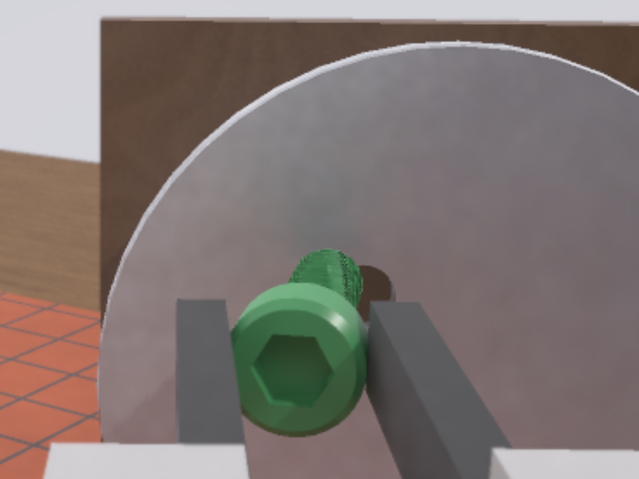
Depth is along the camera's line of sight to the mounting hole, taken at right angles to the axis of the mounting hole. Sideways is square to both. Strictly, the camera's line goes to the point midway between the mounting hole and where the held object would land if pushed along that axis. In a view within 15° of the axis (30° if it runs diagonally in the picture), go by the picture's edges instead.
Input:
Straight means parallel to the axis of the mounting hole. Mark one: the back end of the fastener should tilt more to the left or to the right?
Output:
right
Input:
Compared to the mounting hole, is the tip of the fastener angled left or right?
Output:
Right.
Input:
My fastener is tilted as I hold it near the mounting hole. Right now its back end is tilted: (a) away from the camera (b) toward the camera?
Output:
b
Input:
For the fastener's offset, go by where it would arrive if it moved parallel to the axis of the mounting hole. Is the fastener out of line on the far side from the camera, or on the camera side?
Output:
On the camera side, 8 mm.
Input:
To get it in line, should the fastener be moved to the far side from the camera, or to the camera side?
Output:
To the far side from the camera, 8 mm.
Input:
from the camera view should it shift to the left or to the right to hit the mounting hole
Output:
to the right
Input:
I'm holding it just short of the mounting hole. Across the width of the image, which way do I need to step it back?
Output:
To the right.
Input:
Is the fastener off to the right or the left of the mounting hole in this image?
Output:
The left
